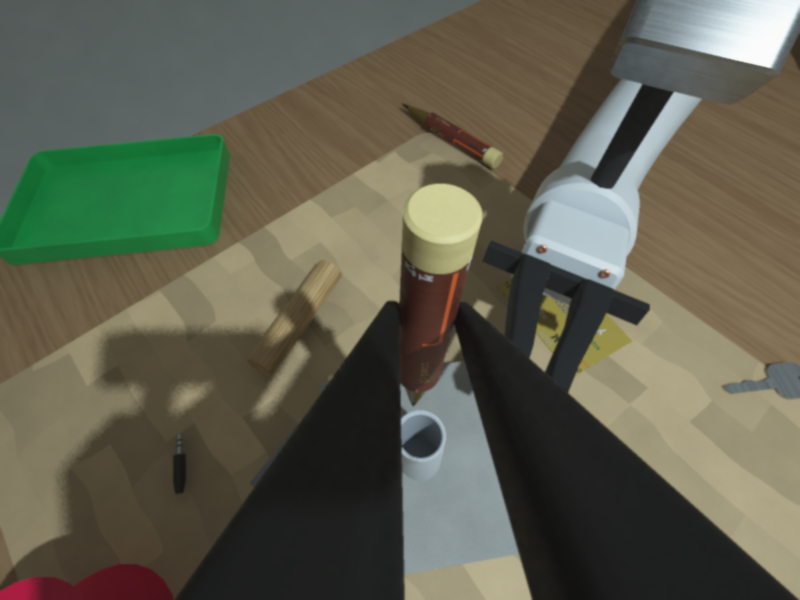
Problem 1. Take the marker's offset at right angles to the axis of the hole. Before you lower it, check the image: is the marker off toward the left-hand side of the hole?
Yes
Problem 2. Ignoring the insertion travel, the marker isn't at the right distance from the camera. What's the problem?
It's too far from the camera.
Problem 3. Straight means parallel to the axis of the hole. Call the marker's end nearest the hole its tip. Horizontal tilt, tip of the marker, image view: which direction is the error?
Left
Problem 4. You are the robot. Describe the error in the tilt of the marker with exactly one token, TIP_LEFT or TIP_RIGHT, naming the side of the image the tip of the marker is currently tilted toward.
TIP_LEFT
